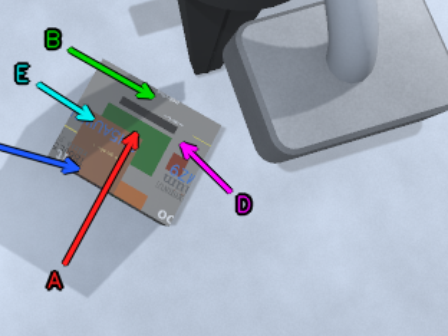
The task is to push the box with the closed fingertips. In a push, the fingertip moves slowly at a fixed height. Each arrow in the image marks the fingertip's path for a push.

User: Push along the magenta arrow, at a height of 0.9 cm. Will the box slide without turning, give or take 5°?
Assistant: No
